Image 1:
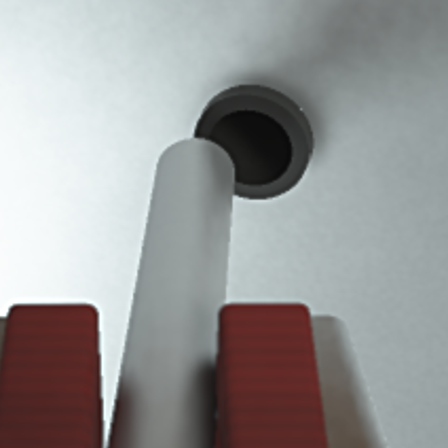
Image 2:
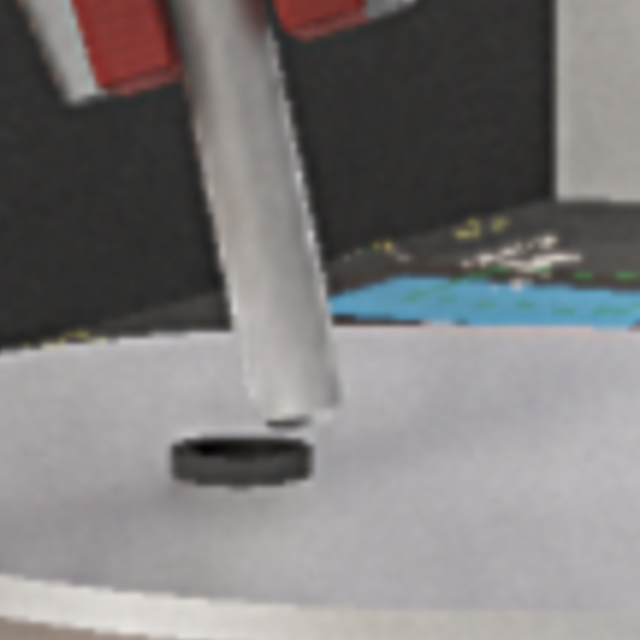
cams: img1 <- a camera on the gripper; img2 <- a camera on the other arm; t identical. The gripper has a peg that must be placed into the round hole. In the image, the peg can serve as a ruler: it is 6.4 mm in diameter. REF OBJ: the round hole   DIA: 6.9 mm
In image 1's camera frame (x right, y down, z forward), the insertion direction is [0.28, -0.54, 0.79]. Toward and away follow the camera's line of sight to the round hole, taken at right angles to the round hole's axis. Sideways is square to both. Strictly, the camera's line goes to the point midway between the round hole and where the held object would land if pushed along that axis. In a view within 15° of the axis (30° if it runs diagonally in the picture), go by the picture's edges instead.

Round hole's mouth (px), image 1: (250, 148)
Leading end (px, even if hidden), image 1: (196, 166)
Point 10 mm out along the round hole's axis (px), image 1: (220, 213)
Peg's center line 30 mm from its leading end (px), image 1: (163, 422)
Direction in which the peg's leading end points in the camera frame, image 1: [0.09, -0.57, 0.82]
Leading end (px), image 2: (303, 421)
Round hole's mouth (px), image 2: (241, 447)
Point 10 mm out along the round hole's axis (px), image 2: (240, 301)
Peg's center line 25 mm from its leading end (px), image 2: (228, 59)
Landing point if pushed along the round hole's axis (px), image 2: (303, 443)
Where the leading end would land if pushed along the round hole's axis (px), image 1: (200, 157)

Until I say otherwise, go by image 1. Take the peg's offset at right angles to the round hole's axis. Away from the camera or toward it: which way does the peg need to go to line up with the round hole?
toward

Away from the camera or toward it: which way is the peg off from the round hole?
away

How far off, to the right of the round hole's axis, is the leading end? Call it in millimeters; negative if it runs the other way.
-3

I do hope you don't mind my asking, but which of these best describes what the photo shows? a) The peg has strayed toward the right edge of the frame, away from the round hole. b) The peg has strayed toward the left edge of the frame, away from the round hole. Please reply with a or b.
b
